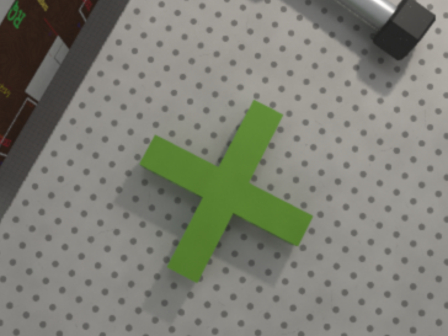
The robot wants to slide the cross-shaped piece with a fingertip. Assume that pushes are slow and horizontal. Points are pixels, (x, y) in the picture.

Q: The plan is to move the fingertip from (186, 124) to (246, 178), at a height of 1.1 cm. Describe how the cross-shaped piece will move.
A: It slides, and turns clockwise by about 25° (seen from above).
